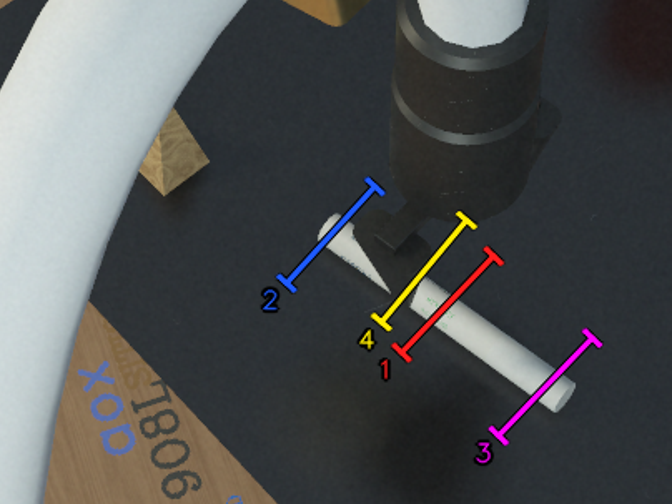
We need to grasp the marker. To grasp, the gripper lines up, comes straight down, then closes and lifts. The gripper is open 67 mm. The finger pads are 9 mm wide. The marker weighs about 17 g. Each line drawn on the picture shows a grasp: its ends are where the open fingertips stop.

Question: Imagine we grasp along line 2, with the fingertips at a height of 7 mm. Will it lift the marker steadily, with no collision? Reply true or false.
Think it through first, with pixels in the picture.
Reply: Open fingertips: (286, 283) and (374, 186)
Way in: clear.
The fingers overlap it by 9 mm from their tips.
Width at the pads: 15 mm
Once gripped, the pads press on it head-on.
Weight: about 17 g
Center of mass: (445, 311), 68 mm horizontally from the middle of where it's gripped
The pads can hold that.
Answer: true
